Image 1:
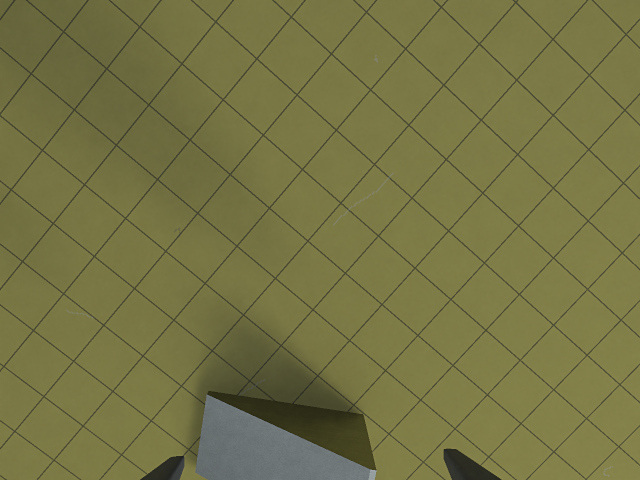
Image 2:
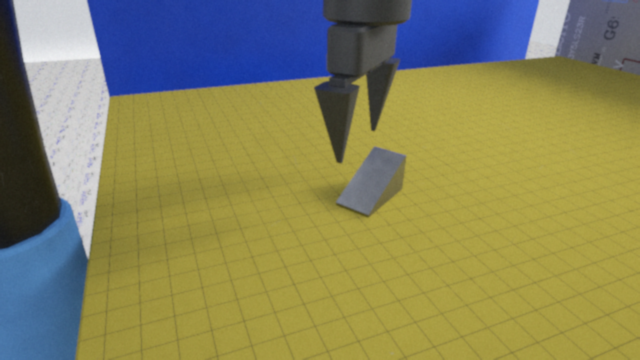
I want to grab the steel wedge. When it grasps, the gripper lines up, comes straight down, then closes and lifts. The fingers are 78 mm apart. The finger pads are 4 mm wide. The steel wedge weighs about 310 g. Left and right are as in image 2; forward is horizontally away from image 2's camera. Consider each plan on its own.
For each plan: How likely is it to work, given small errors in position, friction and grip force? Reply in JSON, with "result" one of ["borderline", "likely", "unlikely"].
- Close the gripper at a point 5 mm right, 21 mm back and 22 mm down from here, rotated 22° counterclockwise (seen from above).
{"result": "unlikely"}
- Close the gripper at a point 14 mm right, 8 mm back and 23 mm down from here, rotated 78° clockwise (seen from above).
{"result": "likely"}
